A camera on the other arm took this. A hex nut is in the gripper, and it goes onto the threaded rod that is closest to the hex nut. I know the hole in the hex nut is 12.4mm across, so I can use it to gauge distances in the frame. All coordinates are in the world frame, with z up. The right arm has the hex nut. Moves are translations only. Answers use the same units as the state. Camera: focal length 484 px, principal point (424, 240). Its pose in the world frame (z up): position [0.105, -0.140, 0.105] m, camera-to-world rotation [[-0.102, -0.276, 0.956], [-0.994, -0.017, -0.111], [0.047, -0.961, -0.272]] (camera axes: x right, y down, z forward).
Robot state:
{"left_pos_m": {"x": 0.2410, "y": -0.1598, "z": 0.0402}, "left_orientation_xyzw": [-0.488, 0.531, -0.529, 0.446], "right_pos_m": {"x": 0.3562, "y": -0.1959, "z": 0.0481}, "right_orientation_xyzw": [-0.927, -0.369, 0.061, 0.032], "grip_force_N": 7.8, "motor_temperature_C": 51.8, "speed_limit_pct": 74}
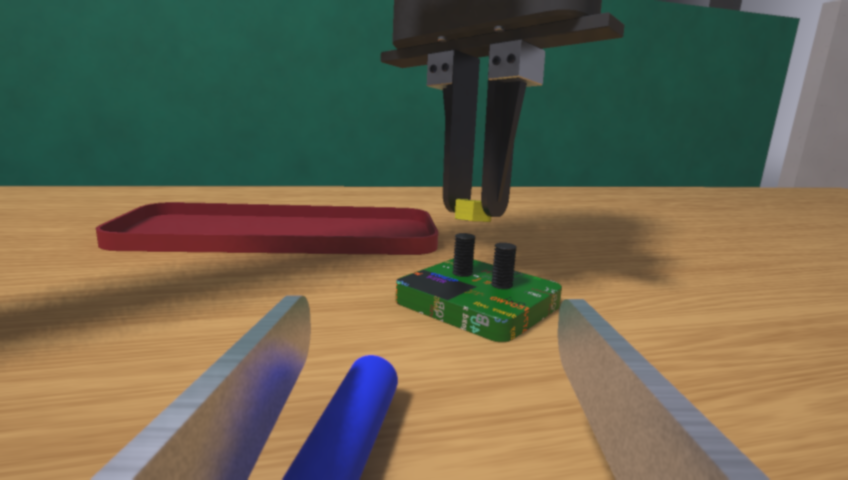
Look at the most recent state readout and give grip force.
7.8 N
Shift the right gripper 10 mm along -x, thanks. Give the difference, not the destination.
{"x": -0.0100, "y": 0.0000, "z": 0.0000}
